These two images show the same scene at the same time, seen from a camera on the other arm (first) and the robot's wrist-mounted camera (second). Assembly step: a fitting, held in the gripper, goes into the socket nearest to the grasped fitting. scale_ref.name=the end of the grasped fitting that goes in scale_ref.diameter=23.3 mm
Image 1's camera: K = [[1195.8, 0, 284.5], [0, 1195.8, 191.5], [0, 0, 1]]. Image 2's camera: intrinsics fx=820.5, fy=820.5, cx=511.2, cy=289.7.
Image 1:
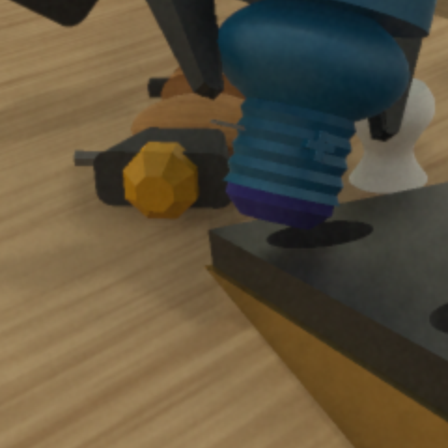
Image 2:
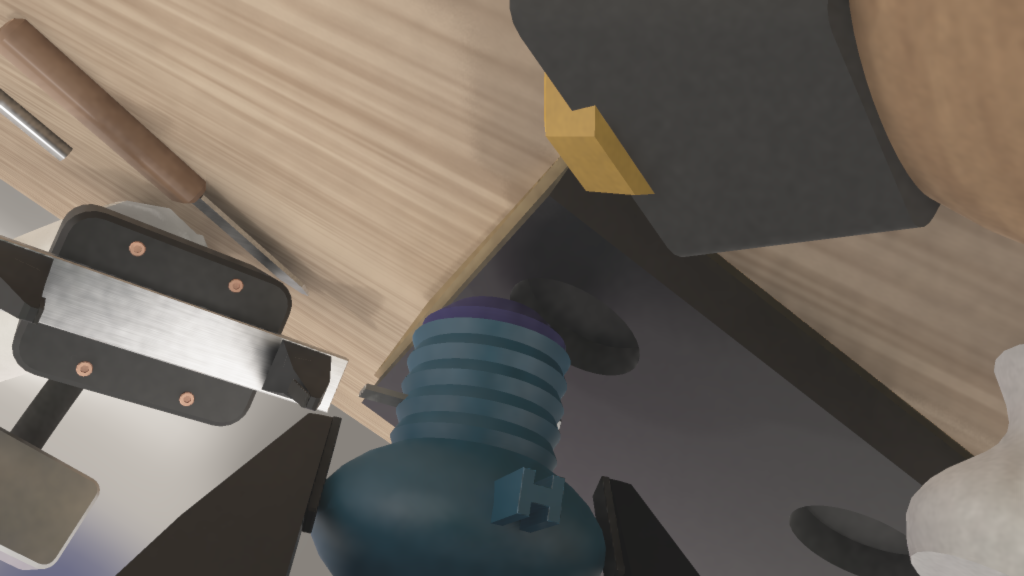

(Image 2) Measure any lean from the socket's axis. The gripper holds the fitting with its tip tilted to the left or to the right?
The tip is tilted to the left.
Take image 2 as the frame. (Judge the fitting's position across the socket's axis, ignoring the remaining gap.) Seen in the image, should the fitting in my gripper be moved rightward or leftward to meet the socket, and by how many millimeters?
Rightward, 11 mm
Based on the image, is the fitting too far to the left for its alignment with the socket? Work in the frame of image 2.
Yes
